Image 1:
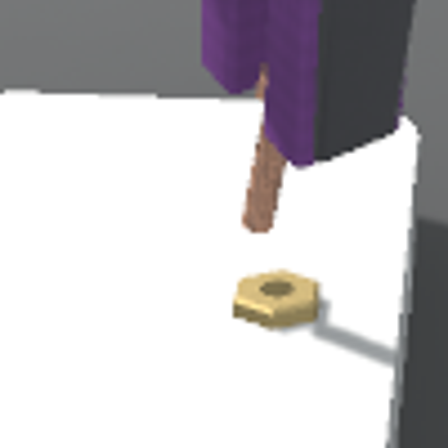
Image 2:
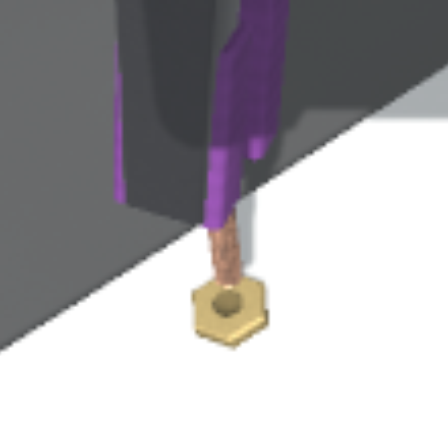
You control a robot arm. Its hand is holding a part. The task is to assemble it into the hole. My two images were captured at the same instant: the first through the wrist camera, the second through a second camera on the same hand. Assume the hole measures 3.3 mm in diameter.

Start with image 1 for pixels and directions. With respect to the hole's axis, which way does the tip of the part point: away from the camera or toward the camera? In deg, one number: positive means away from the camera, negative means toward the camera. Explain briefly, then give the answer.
If it were straight, the part would be seen about 64° from end-on
It's seen about 50° from end-on
Its rear end leans 64 - 50 = 14° toward the camera, so its tip points away from the camera
Final answer: 14
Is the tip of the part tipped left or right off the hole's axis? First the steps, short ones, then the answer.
Tip at x=256, y=223
10 mm back along its center line: x=274, y=138
If it were straight, that would be at x=255, y=122
The difference has a component of 19.3 px right
At about 11.33 px/mm, that's 19.3 / 11.33 = 1.7 mm
Its rear end leans asin(1.7 / 10) = 10° that way, so its tip points left
Final answer: left
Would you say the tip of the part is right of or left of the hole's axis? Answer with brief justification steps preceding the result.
Tip at x=256, y=223, hole at x=277, y=288
Gap along the axis ≈ 7.0 mm
Pushed straight in, it lands at x=258, y=291
Its miss has a component of 19.3 px left
Scale that way ≈ 10.77 px/mm
Offset = 19.3 / 10.77 = 1.8 mm
Final answer: left
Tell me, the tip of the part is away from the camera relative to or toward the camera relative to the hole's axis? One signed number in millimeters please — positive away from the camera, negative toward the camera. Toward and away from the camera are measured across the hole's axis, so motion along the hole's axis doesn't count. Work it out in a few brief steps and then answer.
Image 1: tip at x=256, y=223, hole at x=277, y=288
Image 2: tip at x=228, y=277, hole at x=227, y=303
Let g be the gap along the axis, d the offset away from image 1's camera, and s the offset to the right in image 1
s ≈ -1.8 mm
In image 1 it looks 5.9 mm out along the axis: 0.88 g + 0.47 d = 5.9
In image 2 it looks 1.1 mm across the axis (right is positive): -0.94 d - 0.35 s = 1.1
Solving: g = 7.0 mm, d = -0.5 mm
Final answer: -0.5
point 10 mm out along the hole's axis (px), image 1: x=276, y=191
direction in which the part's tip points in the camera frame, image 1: [-0.18, 0.82, 0.54]
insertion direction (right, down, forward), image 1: [0.00, 0.95, 0.31]
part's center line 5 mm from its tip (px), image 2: x=224, y=240
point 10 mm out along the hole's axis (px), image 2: x=208, y=254
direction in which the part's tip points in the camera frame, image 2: [0.10, 0.82, 0.57]
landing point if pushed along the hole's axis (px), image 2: x=241, y=311
